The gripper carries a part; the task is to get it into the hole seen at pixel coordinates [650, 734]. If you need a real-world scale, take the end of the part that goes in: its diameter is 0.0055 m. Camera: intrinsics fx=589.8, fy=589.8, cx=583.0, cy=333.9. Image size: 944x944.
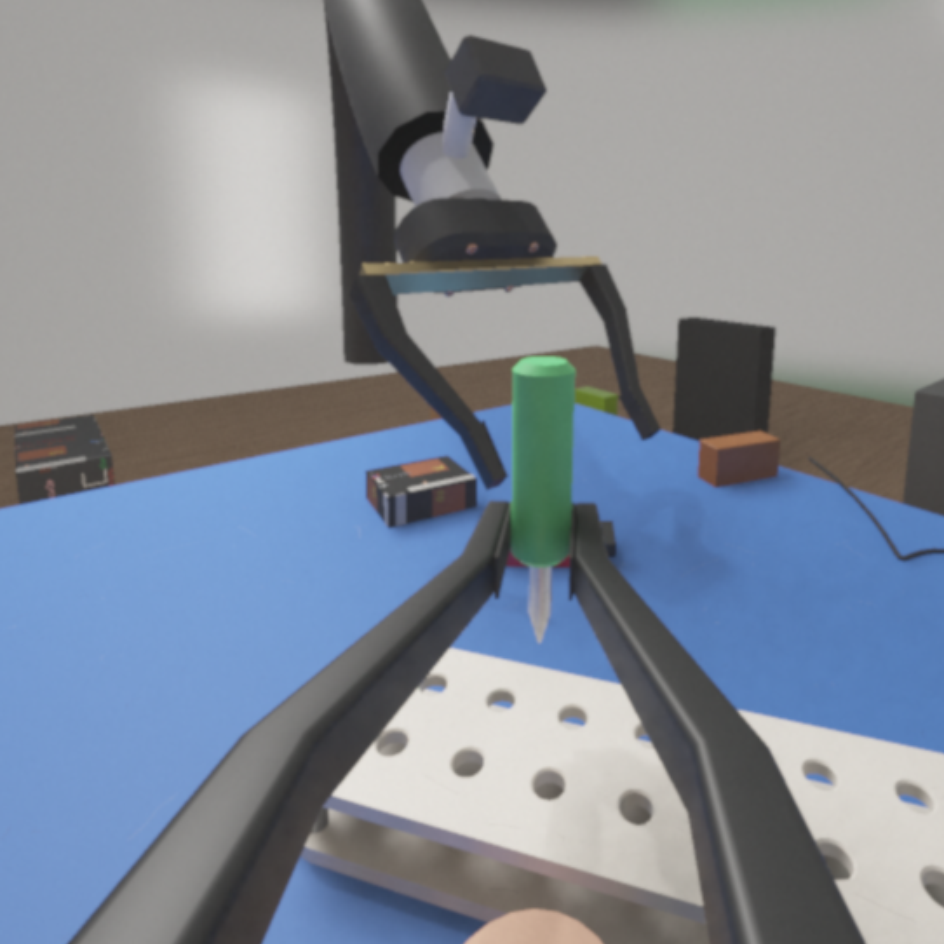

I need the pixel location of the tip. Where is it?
(539, 642)
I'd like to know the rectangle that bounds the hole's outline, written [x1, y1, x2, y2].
[635, 722, 665, 746]
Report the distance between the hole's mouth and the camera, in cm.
17.8 cm
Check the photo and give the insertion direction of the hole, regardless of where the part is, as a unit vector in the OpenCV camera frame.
[-0.03, 0.99, 0.15]
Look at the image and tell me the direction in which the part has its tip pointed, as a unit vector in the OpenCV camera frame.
[-0.03, 0.99, 0.15]
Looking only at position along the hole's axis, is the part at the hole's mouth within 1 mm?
No
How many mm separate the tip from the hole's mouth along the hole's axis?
24.3 mm
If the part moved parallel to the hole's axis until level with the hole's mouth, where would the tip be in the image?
(538, 731)
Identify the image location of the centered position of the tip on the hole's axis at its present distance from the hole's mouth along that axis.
(654, 645)
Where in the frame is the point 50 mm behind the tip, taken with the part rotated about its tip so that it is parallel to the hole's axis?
(542, 443)
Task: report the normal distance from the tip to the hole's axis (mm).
27.9 mm
